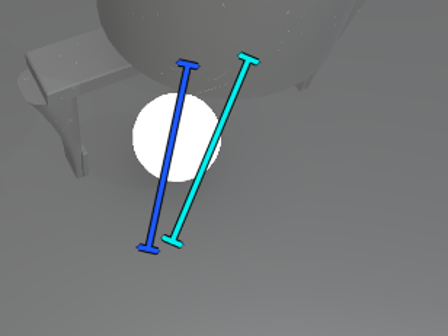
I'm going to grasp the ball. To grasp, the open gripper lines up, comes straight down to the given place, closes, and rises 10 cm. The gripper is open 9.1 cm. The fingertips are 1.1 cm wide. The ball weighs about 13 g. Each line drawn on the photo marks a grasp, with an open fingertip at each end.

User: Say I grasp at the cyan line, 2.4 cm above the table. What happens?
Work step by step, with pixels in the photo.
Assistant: Open fingertips: (172, 241) and (248, 58)
Way in: clear.
The fingers overlap it by 0.8 cm from their tips.
They meet a corner or a slope.
That's too steep for friction to hold.
Answer: It slips out of the fingers as they lift.
